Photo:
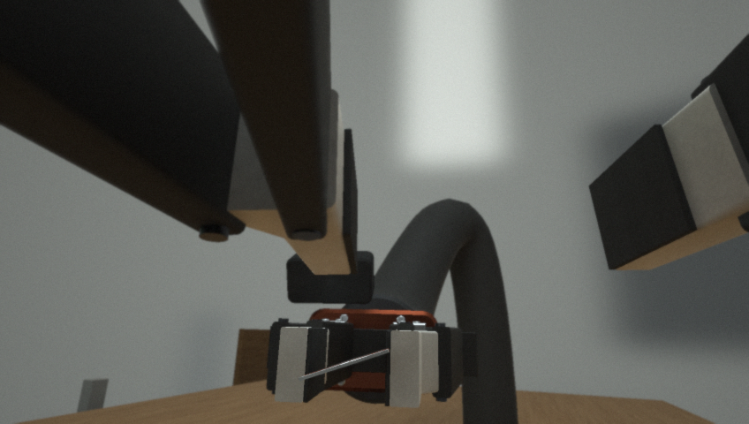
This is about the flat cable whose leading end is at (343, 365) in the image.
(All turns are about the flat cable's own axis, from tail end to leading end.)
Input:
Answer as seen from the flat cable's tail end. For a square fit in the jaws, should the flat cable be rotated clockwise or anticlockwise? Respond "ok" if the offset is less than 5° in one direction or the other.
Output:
Anticlockwise

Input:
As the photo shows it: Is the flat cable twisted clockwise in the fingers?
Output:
No

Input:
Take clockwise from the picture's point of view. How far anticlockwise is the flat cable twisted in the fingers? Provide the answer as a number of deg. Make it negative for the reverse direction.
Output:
+19
